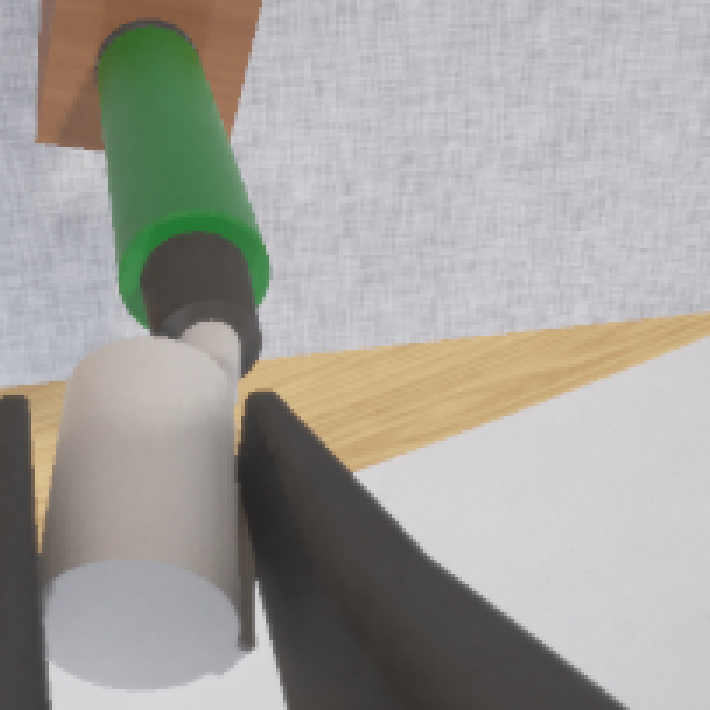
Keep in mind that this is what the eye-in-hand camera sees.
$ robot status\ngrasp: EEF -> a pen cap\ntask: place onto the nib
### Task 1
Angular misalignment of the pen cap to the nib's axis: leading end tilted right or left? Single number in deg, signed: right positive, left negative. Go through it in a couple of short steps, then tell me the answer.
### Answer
Leading end at (149, 403)
30 mm back along its center line: (134, 616)
If it were straight, that would be at (170, 608)
The difference has a component of 36.7 px left
At about 11.13 px/mm, that's 36.7 / 11.13 = 3.3 mm
Its back end leans asin(3.3 / 30) = 6° that way, so its leading end points right
=> 6

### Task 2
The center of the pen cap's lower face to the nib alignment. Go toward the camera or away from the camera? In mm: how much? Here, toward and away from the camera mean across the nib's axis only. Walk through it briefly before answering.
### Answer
Leading end at (149, 403), nib at (219, 398)
Gap along the axis ≈ 2.3 mm
Pushed straight on, it lands at (148, 391)
Its miss has a component of 17.7 px toward the camera
Scale that way ≈ 7.06 px/mm
Offset = 17.7 / 7.06 = 2.5 mm
=> away, 2.5 mm

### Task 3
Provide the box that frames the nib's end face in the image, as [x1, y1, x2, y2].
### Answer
[200, 382, 238, 413]

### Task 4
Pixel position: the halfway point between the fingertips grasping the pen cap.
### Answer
(135, 443)
